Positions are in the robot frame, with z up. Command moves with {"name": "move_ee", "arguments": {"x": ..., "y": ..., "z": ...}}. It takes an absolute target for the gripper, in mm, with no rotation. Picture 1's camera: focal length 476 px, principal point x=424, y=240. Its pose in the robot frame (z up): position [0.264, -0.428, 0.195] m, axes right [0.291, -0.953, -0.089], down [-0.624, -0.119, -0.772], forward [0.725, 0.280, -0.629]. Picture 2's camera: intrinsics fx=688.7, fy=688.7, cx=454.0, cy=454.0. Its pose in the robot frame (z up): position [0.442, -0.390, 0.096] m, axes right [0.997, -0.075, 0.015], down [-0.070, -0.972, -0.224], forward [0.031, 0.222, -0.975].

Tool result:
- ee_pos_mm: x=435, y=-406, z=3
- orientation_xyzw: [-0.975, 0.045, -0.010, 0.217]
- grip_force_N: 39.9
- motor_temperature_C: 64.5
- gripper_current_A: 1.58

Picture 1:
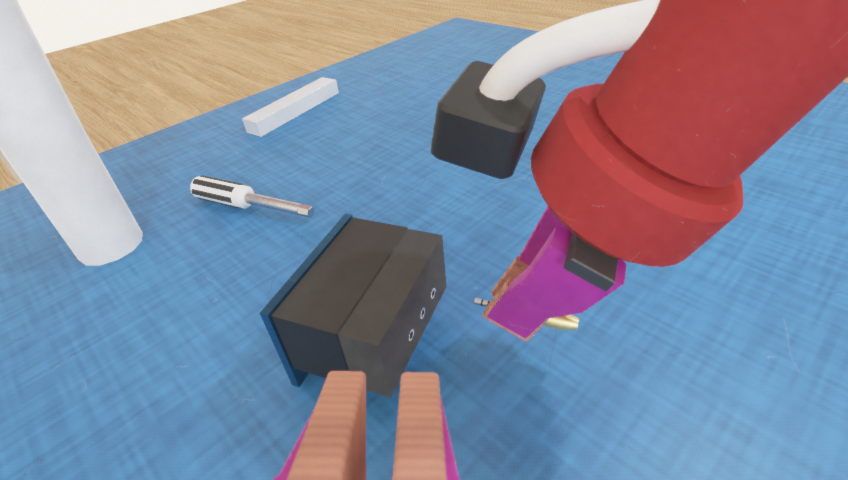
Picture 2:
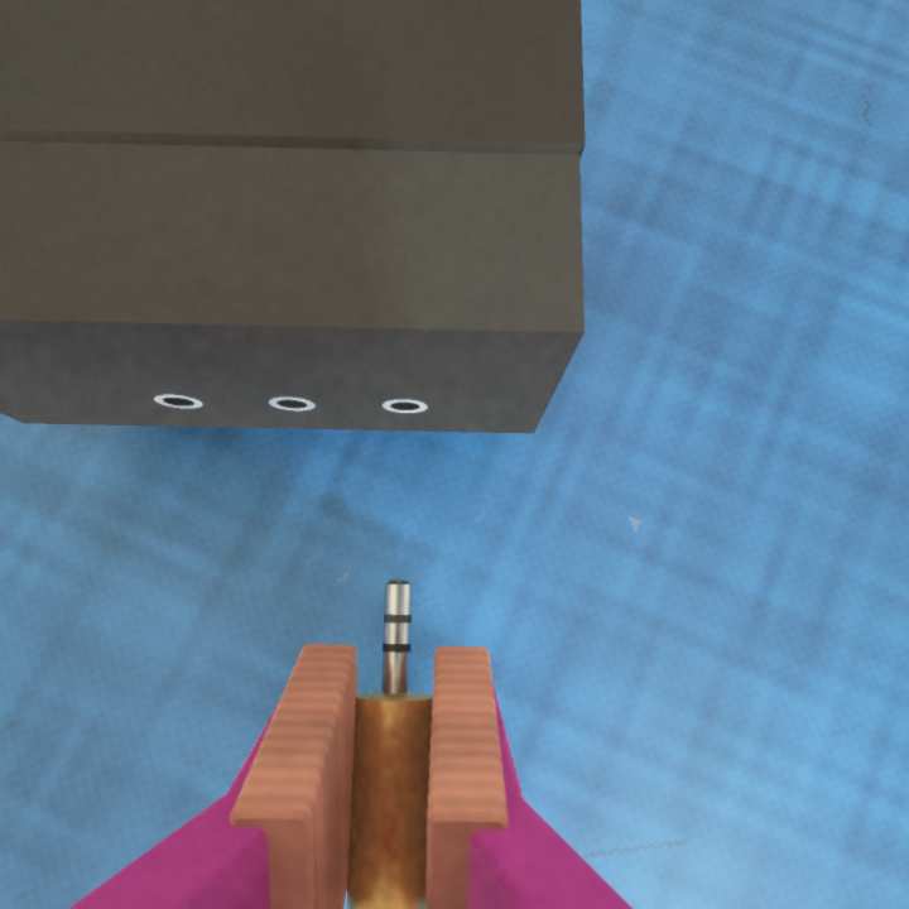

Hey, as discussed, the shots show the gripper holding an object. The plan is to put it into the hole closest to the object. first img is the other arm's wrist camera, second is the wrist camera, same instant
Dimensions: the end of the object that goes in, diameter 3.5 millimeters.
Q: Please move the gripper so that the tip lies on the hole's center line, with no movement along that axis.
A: {"name": "move_ee", "arguments": {"x": 435, "y": -406, "z": 2}}
